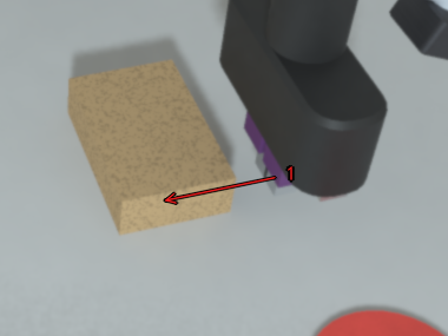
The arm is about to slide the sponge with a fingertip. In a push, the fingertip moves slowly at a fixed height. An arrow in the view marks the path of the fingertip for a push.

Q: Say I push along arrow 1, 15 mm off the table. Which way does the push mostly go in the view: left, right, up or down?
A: left

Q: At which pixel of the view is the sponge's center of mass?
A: [147, 143]

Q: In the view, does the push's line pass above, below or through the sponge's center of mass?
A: Below it

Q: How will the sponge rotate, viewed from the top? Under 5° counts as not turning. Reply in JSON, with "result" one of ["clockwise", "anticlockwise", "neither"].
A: {"result": "clockwise"}
